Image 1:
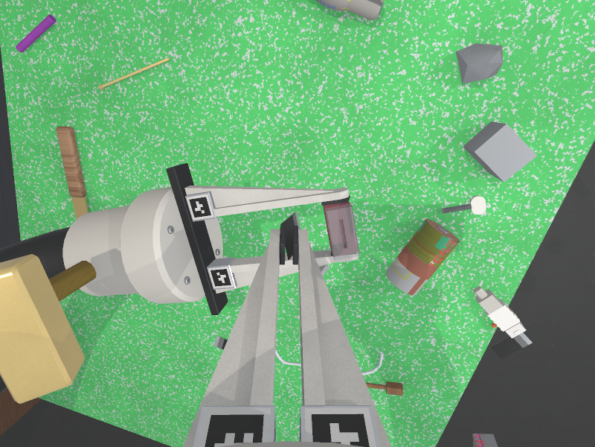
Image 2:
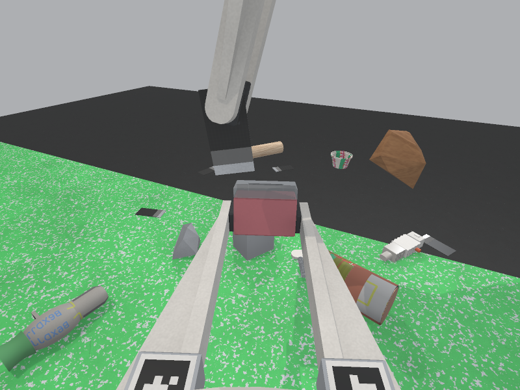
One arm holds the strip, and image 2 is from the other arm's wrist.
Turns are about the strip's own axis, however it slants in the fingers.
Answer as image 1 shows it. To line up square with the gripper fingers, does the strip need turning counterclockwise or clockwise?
Clockwise
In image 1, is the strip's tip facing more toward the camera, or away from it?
Away
